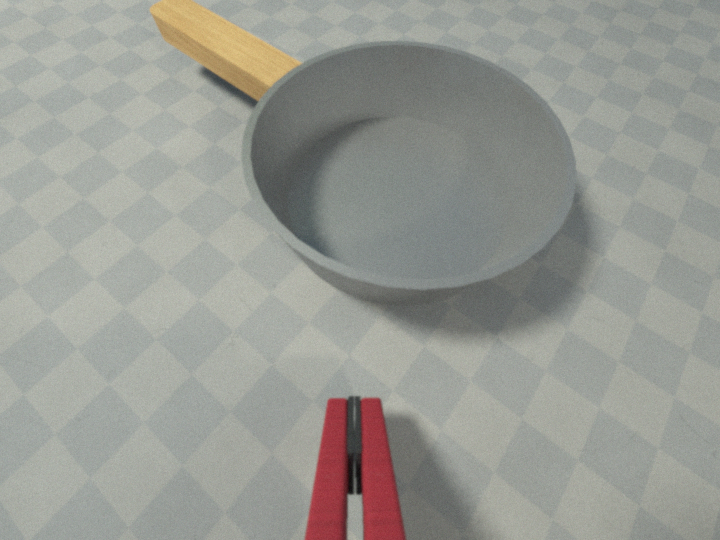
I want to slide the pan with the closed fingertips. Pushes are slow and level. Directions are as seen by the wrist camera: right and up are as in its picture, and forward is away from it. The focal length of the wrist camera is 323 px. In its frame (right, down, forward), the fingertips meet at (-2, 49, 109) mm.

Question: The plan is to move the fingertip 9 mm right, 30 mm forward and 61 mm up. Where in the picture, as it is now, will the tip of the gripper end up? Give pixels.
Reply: (376, 241)

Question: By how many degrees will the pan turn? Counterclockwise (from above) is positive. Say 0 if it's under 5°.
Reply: 0

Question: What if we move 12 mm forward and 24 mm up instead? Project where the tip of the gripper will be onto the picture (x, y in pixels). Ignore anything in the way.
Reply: (355, 337)
